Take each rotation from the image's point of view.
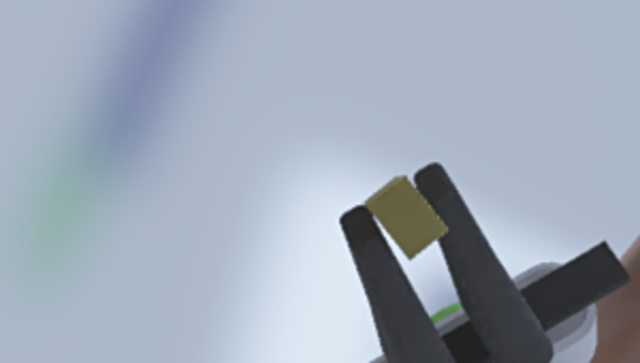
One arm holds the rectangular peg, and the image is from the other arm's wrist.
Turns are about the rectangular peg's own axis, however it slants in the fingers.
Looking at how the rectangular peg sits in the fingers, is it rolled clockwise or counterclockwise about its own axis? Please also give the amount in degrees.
8.7° counterclockwise
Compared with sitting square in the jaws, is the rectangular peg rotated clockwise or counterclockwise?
counterclockwise
